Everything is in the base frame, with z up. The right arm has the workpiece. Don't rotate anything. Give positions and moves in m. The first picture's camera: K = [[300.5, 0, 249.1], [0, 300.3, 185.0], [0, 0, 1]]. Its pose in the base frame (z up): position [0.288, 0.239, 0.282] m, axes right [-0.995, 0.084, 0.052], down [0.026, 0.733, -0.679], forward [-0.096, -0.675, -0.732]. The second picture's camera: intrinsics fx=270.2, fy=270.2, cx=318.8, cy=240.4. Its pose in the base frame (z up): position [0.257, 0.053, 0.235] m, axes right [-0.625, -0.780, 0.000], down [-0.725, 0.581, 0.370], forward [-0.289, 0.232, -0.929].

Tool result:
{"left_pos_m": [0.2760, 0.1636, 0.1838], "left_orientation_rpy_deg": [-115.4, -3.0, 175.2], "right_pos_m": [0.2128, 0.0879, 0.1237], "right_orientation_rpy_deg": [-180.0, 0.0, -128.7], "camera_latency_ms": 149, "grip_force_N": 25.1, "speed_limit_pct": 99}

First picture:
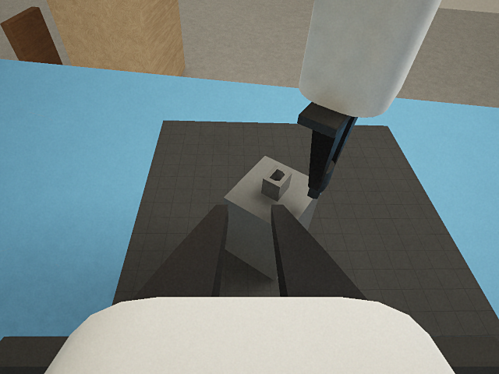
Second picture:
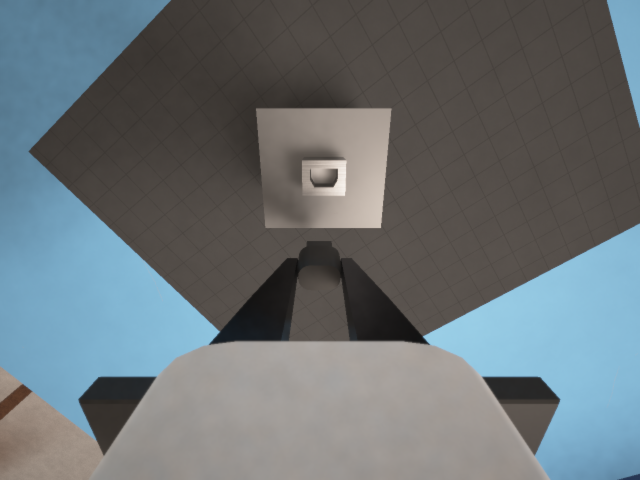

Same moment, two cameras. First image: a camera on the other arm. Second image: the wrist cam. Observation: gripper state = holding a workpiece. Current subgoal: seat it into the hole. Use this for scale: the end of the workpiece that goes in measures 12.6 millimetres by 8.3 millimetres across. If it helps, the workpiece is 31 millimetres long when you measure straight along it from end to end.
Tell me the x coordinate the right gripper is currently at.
0.2128 m

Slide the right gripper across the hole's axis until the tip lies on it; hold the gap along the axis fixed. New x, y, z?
[0.2389, 0.0641, 0.1237]
